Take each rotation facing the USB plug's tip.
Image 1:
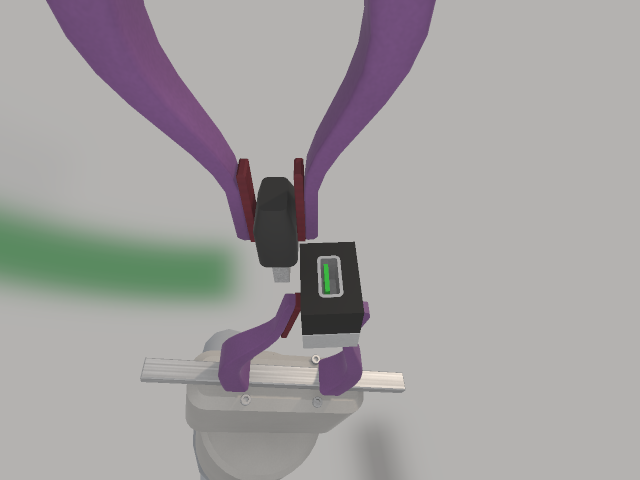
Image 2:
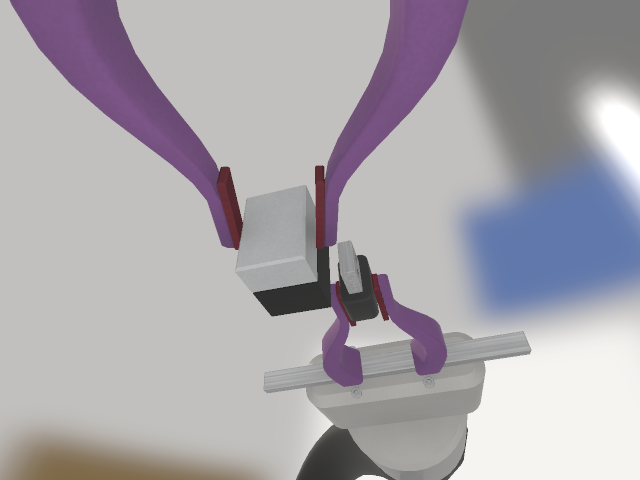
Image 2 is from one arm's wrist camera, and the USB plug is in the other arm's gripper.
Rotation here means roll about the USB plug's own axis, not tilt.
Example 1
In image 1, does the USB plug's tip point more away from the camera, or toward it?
Away
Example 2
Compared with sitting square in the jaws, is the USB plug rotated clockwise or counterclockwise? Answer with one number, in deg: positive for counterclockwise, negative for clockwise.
0.0
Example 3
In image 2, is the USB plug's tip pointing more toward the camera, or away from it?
Toward
